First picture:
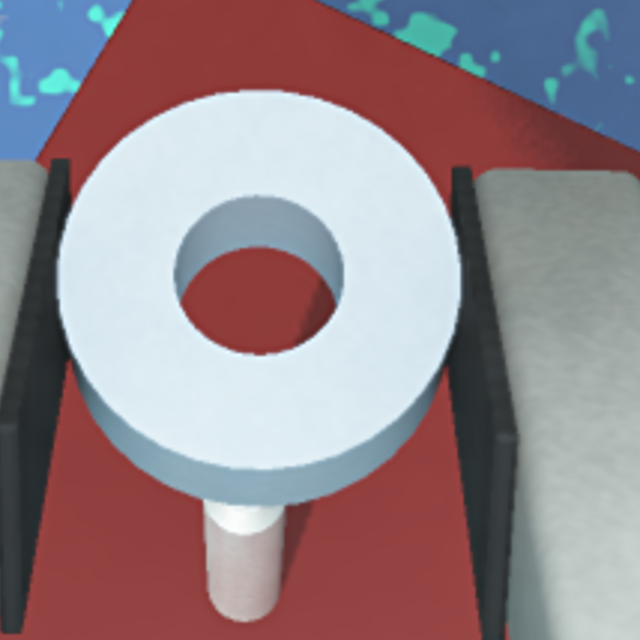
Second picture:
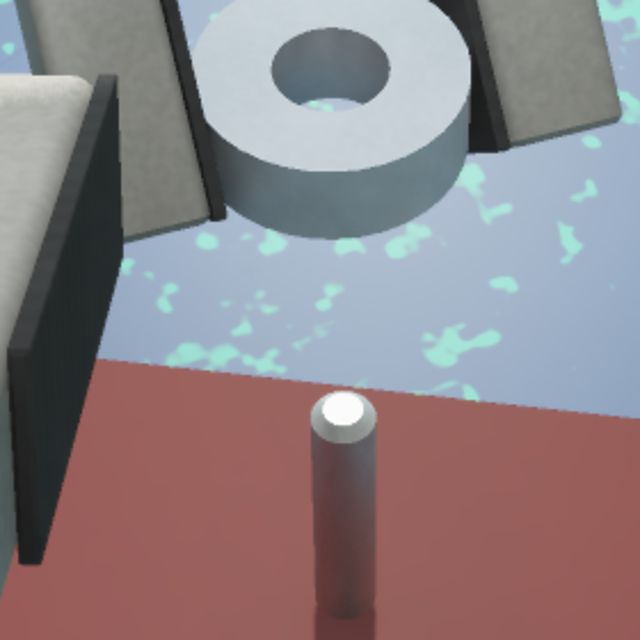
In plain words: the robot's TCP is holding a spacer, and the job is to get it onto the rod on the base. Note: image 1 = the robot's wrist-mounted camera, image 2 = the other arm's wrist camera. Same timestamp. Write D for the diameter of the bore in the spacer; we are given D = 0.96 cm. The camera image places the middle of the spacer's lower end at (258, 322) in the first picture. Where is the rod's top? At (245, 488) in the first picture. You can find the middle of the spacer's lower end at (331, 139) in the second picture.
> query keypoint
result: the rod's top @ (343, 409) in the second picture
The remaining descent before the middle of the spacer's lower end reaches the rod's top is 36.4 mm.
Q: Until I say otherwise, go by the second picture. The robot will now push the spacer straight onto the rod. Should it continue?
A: Yes. It's lined up and straight, so guide it straight on.
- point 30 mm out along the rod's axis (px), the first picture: (245, 357)
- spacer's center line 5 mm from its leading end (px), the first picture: (258, 293)
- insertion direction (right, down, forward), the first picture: [0.00, 0.37, 0.93]
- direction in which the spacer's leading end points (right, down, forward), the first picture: [0.00, 0.37, 0.93]
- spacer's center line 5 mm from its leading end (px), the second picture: (331, 96)
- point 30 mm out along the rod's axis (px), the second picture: (340, 189)
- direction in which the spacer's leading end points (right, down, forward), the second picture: [-0.01, 0.70, 0.72]
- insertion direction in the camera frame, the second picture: [-0.01, 0.70, 0.72]
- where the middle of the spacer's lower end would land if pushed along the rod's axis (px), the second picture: (335, 411)
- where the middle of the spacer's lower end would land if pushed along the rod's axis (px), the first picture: (254, 488)

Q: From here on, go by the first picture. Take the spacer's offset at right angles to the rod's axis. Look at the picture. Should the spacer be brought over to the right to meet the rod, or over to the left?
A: left

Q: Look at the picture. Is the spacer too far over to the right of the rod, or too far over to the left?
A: right
